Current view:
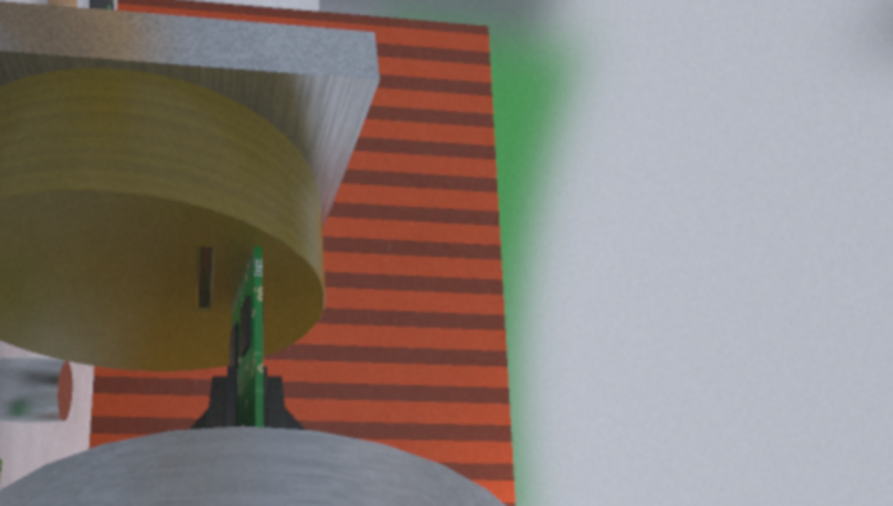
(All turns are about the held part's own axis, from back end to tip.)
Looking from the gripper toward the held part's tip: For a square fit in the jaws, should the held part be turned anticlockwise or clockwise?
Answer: Anticlockwise
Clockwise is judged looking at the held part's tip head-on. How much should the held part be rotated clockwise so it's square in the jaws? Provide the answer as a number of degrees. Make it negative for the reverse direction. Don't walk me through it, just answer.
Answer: 12
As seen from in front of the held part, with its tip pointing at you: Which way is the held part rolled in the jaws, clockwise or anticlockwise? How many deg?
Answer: 12 degrees anticlockwise
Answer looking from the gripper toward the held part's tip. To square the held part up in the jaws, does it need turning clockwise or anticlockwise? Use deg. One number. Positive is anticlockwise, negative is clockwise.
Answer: 12
